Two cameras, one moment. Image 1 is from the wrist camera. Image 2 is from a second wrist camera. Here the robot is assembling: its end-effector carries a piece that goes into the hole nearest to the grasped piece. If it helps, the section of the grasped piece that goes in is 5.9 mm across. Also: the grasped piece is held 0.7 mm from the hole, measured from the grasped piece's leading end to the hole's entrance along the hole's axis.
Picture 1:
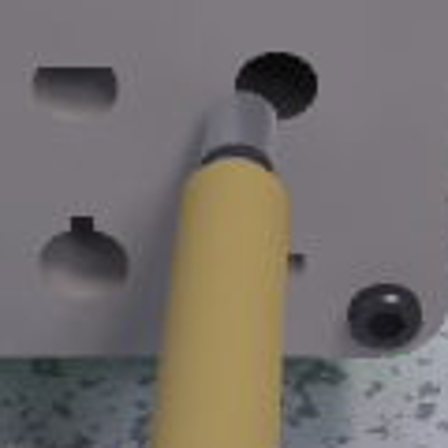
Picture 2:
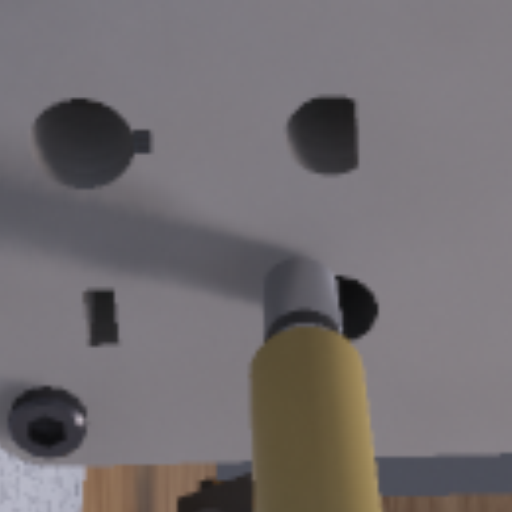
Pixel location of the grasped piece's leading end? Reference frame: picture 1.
[241, 119]
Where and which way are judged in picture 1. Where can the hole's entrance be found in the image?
[276, 86]
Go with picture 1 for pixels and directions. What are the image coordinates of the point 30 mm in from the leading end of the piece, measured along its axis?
[220, 363]
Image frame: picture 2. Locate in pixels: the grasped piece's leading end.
[299, 287]
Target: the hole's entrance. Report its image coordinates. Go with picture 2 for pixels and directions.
[335, 310]
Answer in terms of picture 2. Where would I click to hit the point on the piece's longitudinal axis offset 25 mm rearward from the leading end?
[315, 485]
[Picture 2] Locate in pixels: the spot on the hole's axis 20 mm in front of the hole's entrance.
[343, 478]
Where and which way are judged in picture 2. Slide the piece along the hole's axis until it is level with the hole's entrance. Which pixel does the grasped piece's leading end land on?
[299, 283]
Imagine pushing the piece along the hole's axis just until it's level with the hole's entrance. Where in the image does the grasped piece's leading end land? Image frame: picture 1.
[241, 115]
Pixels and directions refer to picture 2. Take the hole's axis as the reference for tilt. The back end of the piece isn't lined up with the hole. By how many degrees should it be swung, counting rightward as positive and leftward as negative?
-2°
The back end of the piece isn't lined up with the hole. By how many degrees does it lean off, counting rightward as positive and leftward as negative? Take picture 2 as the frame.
+2°
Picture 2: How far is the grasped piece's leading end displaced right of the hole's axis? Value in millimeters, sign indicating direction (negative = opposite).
-3
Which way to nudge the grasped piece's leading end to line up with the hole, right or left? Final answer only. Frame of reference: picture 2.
Right
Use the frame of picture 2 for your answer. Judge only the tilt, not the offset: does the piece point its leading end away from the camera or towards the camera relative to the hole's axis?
Away
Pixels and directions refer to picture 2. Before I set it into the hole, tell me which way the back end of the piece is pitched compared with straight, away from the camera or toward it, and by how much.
Toward the camera by 4°
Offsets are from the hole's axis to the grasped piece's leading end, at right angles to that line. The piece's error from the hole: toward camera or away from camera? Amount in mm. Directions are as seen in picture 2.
Toward camera, 3 mm.
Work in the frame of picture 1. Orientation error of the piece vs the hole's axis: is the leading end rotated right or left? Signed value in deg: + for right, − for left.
4
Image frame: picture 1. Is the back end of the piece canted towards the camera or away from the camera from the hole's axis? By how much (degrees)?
Towards, 2°
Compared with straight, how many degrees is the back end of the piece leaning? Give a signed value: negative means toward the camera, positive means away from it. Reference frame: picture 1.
-2°
